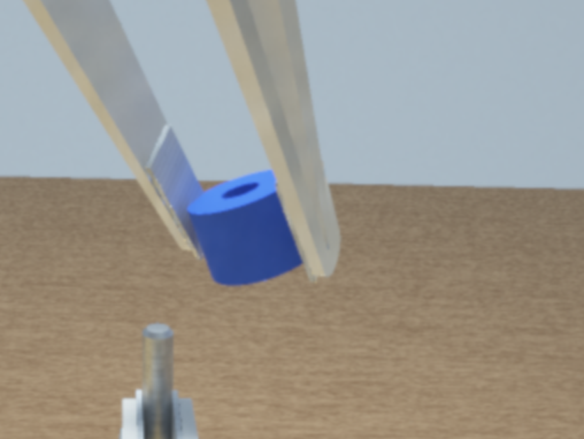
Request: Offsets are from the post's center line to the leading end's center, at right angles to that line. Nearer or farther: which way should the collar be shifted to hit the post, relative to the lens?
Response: Nearer
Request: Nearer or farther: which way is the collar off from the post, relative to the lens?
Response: Farther
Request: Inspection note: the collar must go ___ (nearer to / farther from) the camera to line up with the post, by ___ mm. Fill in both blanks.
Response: Nearer to, 12.2 mm
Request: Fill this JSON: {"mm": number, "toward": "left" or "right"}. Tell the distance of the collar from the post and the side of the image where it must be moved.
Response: {"mm": 21.1, "toward": "left"}
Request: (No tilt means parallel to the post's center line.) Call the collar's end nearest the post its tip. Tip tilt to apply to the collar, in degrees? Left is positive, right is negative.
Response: +20°
